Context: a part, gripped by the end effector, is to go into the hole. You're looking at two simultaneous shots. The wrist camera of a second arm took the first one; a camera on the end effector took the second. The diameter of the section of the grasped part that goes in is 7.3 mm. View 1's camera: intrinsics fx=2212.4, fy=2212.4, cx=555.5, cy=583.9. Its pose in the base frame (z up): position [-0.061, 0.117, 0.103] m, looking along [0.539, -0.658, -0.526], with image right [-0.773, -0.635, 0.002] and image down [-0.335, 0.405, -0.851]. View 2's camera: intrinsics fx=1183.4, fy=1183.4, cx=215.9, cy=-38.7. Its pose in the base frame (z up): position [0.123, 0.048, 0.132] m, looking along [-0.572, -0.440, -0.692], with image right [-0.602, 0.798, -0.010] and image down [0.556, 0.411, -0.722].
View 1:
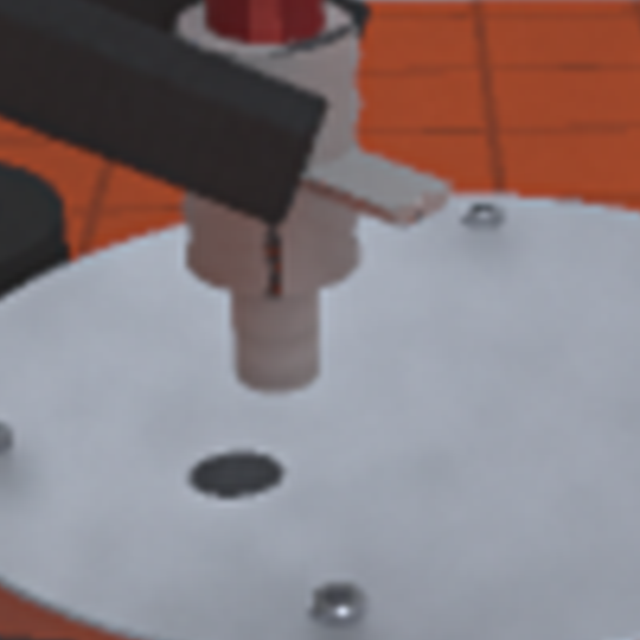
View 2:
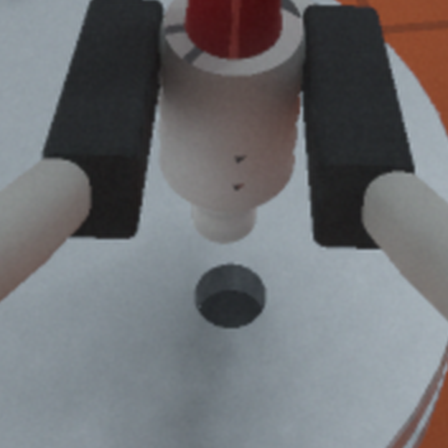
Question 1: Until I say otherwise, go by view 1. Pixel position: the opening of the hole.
(235,474)
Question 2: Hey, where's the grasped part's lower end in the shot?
(277,373)
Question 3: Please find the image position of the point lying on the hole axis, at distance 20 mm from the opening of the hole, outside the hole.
(217,258)
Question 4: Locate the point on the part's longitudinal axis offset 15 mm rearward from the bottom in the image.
(271,208)
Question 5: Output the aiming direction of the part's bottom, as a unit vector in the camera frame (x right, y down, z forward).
[-0.04, 0.83, 0.56]
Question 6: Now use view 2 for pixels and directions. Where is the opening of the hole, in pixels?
(230,295)
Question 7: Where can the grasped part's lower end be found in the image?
(223,217)
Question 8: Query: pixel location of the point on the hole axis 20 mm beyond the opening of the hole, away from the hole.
(230,193)
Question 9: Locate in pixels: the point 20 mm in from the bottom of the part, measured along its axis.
(229,97)
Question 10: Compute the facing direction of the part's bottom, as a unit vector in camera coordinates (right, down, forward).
[-0.03, 0.75, 0.66]
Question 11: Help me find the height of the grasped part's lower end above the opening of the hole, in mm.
9.4
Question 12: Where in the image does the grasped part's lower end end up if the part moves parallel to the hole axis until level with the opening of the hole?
(224,263)
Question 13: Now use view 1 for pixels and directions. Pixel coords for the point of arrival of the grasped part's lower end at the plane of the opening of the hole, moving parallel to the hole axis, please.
(284,471)
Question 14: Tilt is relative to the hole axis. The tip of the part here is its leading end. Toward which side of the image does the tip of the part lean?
Left
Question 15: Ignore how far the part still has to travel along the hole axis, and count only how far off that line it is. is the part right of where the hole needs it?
yes
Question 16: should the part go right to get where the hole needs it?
no
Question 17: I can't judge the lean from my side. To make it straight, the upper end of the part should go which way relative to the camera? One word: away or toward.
away
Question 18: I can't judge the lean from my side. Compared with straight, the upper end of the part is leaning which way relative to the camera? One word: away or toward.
toward
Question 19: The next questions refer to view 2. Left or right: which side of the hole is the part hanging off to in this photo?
left
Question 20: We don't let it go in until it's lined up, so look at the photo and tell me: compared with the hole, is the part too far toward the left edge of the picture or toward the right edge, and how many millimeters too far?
Toward the left edge, 0.7 mm
